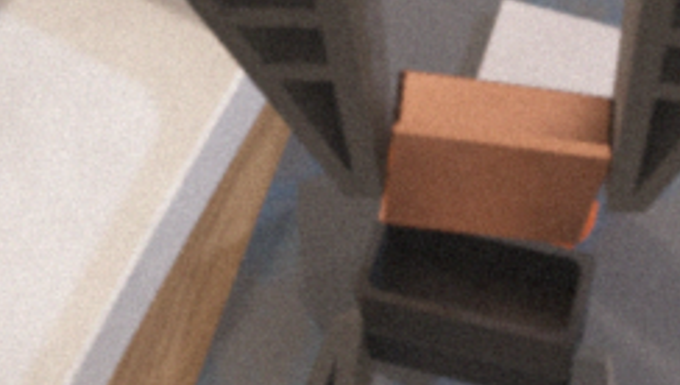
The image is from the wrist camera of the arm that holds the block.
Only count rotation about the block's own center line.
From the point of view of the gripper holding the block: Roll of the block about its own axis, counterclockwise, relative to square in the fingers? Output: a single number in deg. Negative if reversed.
0
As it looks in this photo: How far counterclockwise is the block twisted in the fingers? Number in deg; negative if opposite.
0
